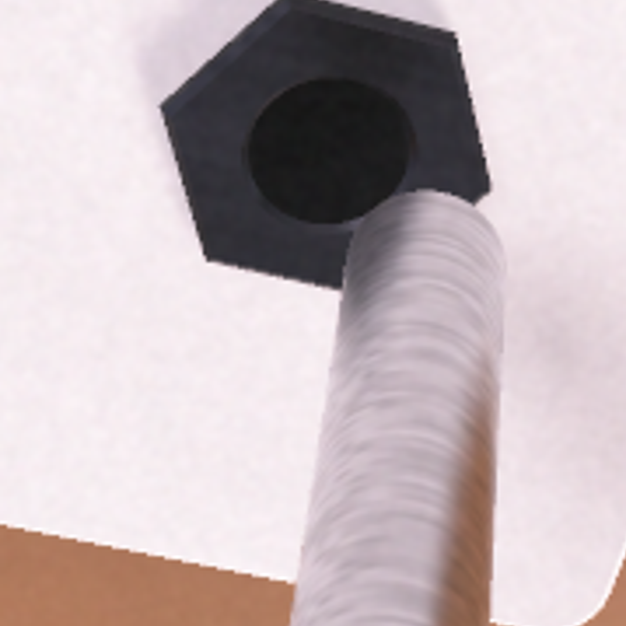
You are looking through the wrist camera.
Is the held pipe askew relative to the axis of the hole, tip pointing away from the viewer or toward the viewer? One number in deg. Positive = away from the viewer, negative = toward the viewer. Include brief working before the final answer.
If it were straight, the held pipe would be seen about 30° from end-on
It's seen about 21° from end-on
Its back end leans 30 - 21 = 9° toward the viewer, so its tip points away from the viewer
Answer: 9
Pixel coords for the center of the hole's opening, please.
(329, 155)
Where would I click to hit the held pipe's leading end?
(426, 267)
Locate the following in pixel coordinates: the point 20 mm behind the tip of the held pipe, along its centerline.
(409, 441)
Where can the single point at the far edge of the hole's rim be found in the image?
(345, 225)
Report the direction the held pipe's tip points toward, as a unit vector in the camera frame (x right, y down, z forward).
[0.01, -0.49, 0.87]
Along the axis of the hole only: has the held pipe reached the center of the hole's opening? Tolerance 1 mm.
No
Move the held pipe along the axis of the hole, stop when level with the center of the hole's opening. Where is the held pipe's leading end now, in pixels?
(398, 144)
